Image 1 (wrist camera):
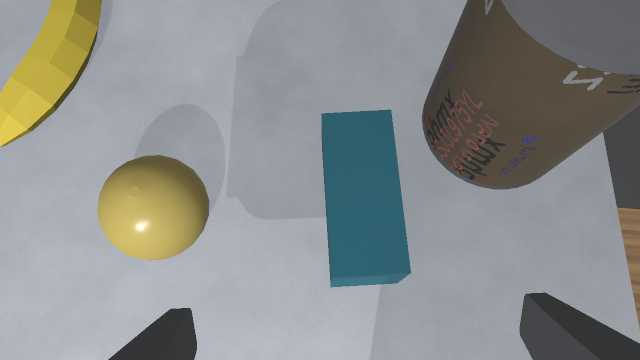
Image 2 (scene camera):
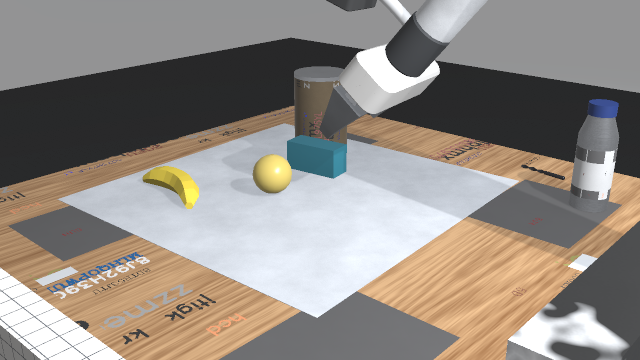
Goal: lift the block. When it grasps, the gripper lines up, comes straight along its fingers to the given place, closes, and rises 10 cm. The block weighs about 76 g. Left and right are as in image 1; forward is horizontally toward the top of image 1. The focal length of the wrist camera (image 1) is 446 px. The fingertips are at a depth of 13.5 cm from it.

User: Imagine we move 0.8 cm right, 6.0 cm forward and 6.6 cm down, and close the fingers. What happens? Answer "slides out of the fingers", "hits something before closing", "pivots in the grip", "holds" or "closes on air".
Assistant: holds

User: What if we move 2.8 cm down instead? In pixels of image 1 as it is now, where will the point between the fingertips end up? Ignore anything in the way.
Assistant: (352, 322)
